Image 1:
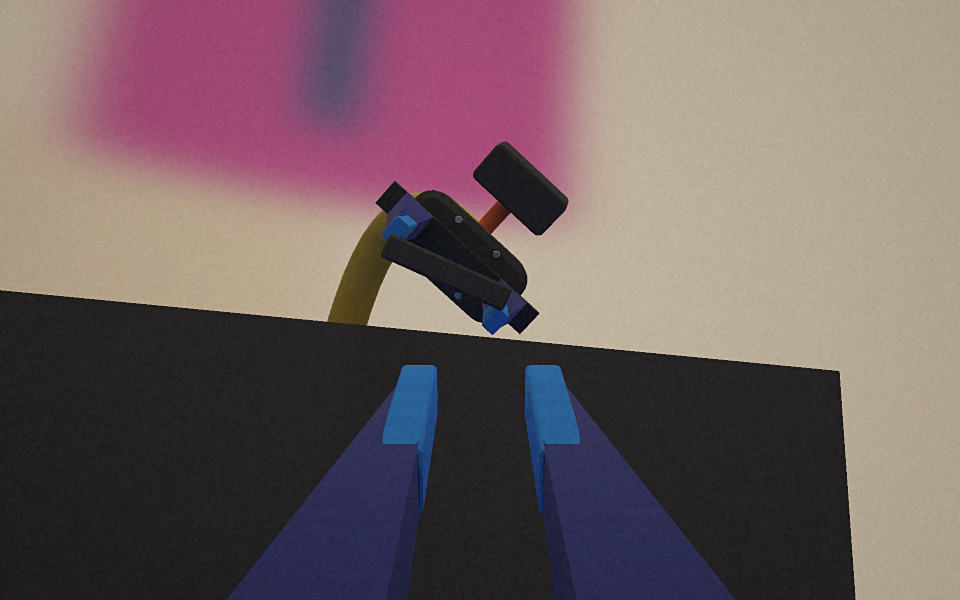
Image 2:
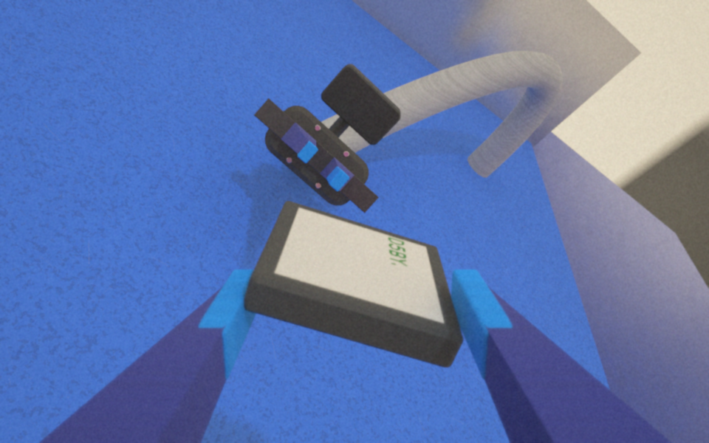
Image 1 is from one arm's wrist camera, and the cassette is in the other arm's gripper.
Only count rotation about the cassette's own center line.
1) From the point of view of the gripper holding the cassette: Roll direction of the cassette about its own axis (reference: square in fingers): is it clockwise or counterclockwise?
Clockwise
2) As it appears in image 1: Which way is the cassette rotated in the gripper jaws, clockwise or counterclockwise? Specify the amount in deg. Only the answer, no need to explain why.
Counterclockwise, 18 deg
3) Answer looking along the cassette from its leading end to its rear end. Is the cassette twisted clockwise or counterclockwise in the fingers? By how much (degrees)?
Counterclockwise, 18 deg
